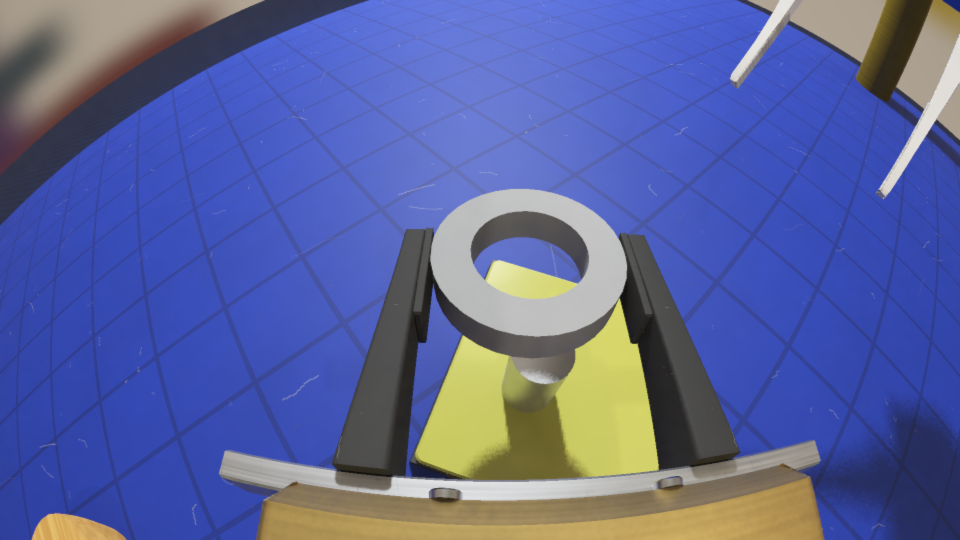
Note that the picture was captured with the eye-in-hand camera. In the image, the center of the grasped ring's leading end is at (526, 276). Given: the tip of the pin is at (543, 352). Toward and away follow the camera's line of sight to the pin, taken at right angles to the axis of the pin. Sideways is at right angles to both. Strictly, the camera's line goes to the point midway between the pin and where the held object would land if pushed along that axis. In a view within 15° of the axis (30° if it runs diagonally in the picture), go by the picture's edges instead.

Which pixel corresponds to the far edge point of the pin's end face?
(552, 325)

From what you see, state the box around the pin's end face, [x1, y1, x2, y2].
[511, 323, 575, 383]

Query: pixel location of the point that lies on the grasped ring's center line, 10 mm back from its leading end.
(530, 251)

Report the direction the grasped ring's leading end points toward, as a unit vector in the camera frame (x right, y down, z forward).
[-0.01, 0.65, 0.76]

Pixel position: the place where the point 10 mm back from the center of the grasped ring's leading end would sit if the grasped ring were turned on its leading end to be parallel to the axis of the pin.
(531, 254)

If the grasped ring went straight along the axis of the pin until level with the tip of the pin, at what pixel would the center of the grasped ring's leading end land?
(516, 318)

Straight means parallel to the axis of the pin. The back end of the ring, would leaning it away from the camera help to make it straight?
No

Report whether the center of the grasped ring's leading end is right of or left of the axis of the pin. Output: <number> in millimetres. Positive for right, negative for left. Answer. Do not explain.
-11.8

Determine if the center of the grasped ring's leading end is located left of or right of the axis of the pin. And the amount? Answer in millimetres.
left, 11.8 mm

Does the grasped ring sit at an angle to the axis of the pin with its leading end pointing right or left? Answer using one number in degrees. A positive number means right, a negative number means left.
+4

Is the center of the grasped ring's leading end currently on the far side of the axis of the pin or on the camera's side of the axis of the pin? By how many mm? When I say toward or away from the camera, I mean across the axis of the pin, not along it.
far side, 8.6 mm

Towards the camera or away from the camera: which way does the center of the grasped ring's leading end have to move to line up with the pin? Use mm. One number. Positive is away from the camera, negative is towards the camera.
-8.6

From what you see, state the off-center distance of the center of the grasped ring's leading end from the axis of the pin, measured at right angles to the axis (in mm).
14.6 mm
